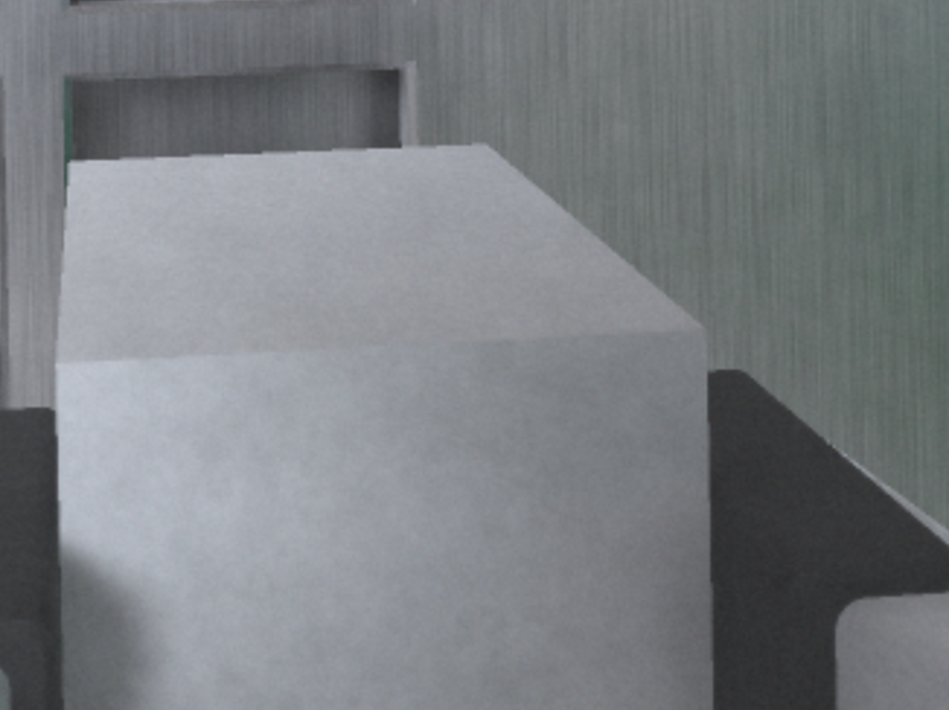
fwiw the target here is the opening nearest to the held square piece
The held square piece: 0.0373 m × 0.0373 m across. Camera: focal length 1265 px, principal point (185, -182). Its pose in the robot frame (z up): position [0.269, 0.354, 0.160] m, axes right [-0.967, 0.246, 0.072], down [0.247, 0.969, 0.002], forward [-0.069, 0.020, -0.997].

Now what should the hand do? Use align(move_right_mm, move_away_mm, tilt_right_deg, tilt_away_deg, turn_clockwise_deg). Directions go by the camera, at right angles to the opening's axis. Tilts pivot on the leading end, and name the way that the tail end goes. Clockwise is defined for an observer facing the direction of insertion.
align(0.1, -0.3, 0, 0, 0)

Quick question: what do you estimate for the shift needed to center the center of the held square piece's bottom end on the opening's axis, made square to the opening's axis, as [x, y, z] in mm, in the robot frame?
[-0.1, -0.3, 0.0]

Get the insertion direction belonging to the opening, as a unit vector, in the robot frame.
[0.00, 0.00, -1.00]

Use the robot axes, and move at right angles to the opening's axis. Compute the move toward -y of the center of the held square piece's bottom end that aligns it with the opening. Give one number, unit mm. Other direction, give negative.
0

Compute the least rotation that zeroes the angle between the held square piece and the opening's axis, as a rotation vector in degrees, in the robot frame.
[0, 0, 0]
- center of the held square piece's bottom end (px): (284, 362)
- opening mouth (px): (245, 245)
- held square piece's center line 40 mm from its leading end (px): (390, 665)
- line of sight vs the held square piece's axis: 25°
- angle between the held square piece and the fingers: 0°
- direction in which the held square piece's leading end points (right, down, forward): [-0.07, -0.01, 1.00]
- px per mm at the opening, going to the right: 8.9
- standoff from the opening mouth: 30 mm
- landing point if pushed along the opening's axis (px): (245, 248)
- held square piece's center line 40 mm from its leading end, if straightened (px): (389, 663)
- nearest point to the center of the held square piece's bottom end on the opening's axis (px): (284, 359)
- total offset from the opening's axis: 0 mm
